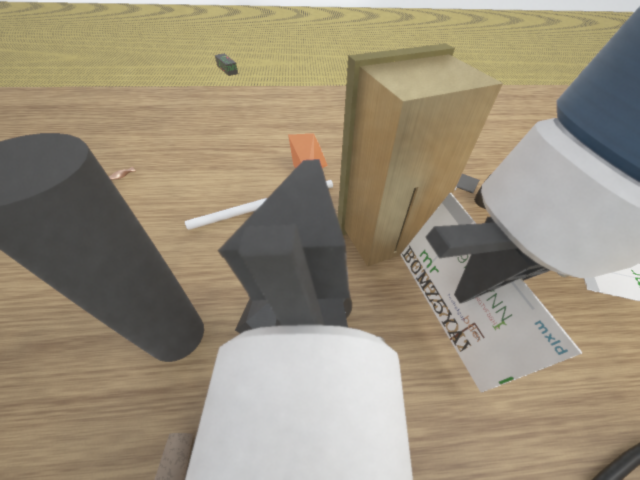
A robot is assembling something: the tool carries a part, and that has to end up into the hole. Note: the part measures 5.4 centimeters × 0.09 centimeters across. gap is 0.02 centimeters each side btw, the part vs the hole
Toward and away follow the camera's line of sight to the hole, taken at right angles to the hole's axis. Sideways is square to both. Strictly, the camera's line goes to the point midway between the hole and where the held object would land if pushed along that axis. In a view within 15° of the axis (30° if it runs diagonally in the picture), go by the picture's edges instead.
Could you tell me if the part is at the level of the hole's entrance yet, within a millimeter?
No
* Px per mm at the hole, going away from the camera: 0.9
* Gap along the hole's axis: 6.6 mm
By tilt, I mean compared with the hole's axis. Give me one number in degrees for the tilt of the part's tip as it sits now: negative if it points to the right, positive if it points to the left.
-5°
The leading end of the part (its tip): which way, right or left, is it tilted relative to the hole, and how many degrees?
Right, 5°
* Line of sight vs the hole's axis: 59°
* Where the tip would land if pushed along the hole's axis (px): [416, 219]
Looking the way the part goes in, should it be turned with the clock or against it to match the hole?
Against it
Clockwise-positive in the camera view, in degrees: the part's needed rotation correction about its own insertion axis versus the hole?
-16°
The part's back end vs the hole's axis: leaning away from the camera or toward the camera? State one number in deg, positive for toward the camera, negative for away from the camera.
-1
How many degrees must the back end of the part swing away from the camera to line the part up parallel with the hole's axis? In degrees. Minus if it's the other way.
-1
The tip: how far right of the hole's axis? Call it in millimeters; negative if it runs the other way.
+7.0
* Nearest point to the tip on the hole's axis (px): [410, 231]
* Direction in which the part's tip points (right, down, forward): [-0.33, -0.77, 0.54]
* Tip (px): [422, 226]
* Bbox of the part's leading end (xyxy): [401, 194, 449, 253]
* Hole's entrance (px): [404, 224]
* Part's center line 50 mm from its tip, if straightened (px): [481, 296]
